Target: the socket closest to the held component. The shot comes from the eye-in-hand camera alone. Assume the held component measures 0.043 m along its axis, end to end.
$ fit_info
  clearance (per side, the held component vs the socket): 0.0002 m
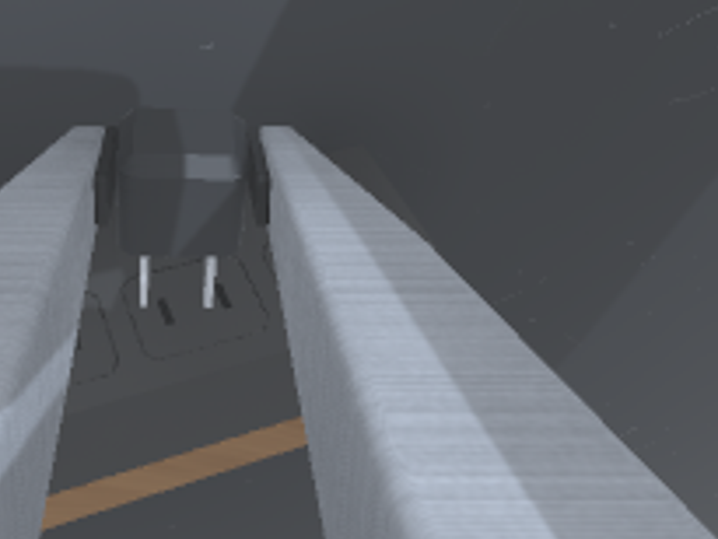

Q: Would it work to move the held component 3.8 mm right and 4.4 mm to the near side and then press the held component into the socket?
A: No. That move goes the wrong way. Swing the held component's rear end 3 degrees to the near side, pivoting on its leading end. Turn it 19 degrees counterclockwise, as seen from its rear end. Move the held component 3.8 mm right and 4.4 mm to the far side. Then slide it straight in.
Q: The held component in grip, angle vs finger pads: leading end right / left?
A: Left
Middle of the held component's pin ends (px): (175, 296)
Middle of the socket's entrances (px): (194, 303)
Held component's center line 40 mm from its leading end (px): (182, 143)
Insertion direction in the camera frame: [-0.02, 0.72, 0.70]
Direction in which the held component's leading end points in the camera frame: [-0.04, 0.75, 0.66]
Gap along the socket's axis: 8.1 mm
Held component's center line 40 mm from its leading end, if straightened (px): (178, 151)
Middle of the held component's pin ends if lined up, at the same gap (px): (195, 279)
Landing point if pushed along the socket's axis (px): (175, 320)
